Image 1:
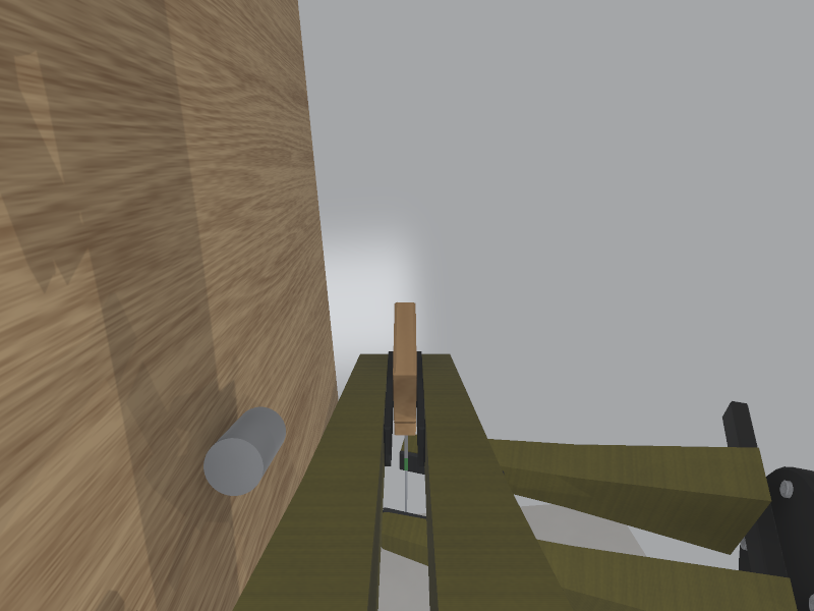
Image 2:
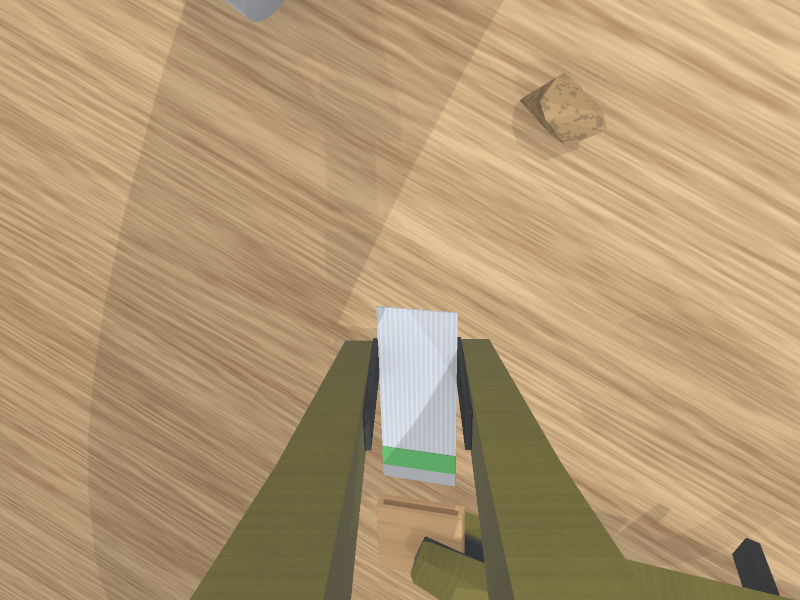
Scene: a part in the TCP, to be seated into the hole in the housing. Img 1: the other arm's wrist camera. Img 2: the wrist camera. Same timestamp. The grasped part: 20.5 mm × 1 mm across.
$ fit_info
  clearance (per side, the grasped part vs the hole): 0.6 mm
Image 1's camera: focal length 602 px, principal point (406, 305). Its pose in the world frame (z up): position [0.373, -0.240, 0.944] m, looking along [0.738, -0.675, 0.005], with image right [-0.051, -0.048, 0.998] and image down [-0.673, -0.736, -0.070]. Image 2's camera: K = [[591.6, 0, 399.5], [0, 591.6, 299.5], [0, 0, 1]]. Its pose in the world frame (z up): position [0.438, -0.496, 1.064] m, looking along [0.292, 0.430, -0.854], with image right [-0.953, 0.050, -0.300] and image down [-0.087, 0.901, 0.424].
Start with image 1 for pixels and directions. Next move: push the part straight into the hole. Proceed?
Yes. It's lined up and straight, so guide it straight in.

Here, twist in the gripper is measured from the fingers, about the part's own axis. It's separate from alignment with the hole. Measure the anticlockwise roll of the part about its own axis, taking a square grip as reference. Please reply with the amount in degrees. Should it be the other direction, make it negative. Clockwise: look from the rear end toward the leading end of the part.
-13
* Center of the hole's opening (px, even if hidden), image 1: (405, 397)
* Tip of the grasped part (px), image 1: (406, 419)
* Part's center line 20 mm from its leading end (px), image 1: (406, 459)
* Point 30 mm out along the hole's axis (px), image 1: (405, 459)
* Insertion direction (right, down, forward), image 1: [0.00, -0.74, -0.67]
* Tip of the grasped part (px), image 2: (419, 479)
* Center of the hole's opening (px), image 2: (420, 506)
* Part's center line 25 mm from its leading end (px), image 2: (418, 403)
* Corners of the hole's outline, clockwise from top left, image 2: (385, 498), (458, 509), (457, 515), (383, 503)
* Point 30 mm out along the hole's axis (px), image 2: (417, 418)
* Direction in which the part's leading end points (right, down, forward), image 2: [0.03, 0.92, 0.39]
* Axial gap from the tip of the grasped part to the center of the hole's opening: 1.0 cm
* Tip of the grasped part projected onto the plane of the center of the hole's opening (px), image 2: (420, 507)
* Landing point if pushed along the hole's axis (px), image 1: (406, 396)

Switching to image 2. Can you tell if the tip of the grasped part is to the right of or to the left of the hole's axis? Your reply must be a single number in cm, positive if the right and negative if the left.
0.0
